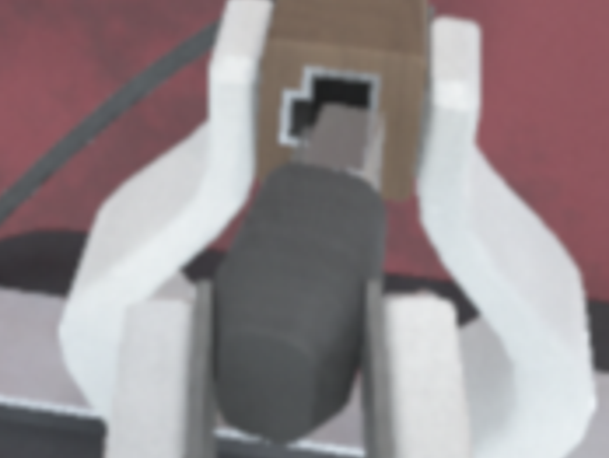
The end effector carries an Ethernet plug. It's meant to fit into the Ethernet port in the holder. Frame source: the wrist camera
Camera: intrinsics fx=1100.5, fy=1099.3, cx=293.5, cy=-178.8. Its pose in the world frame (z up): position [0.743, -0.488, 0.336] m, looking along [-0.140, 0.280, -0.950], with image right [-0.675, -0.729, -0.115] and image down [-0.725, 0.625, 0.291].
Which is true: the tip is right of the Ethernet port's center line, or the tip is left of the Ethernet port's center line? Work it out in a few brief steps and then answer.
Tip at [352, 153], Ethernet port at [337, 123]
Gap along the axis ≈ 4.6 mm
Pushed straight in, it lands at [355, 130]
Its miss has a component of 18.2 px right
Scale that way ≈ 8.62 px/mm
Offset = 18.2 / 8.62 = 2.1 mm
Final answer: right
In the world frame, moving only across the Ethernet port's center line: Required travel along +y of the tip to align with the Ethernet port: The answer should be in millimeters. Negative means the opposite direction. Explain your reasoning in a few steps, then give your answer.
Move right ≈ -2.1 mm, along [-0.75, -0.66, 0.00]
Move farther from the camera ≈ -0.7 mm, along [-0.66, 0.75, 0.00]
y: -2.1 × -0.66 + -0.7 × 0.75 = 0.9 mm
Final answer: 0.9
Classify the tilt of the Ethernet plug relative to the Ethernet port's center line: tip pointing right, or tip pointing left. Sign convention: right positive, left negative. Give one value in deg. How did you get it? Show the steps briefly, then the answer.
Tip at [352, 153]
30 mm back along its center line: [282, 339]
If it were straight, that would be at [329, 353]
The difference has a component of 48.5 px left
At about 11.56 px/mm, that's 48.5 / 11.56 = 4.2 mm
Its rear end leans asin(4.2 / 30) = 8° that way, so its tip points right
Final answer: 8
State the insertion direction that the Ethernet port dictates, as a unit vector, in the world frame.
[0.00, 0.00, -1.00]
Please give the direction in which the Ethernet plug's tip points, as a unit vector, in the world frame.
[-0.11, -0.09, -0.99]
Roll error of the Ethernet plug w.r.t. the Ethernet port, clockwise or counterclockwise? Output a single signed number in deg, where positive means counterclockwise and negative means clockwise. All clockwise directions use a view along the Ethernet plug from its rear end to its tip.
2
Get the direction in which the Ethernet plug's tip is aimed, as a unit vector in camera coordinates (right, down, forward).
[0.25, -0.26, 0.93]
